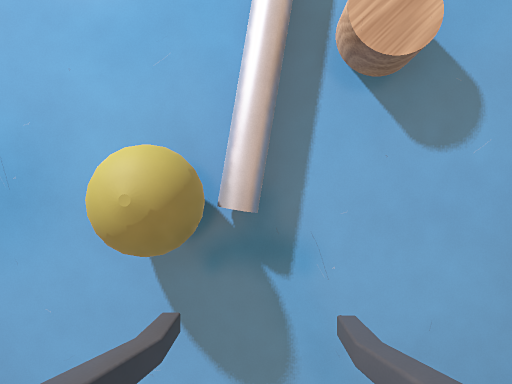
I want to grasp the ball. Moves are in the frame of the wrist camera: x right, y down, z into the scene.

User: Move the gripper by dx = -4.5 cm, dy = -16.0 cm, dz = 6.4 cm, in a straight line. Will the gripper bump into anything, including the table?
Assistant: Yes.

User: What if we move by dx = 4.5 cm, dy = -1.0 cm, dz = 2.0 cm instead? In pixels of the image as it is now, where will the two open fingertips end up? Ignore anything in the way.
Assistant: (276, 288) and (414, 290)

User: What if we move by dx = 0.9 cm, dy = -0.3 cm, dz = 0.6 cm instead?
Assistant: (202, 312) and (353, 314)

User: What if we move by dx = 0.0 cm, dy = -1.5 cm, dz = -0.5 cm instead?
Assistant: (178, 292) and (339, 295)

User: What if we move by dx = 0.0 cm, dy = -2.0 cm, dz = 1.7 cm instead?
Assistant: (188, 270) and (328, 272)

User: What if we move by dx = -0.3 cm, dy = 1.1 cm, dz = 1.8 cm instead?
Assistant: (183, 330) and (322, 332)

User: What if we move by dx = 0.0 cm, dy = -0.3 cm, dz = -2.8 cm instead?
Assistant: (162, 347) and (356, 351)
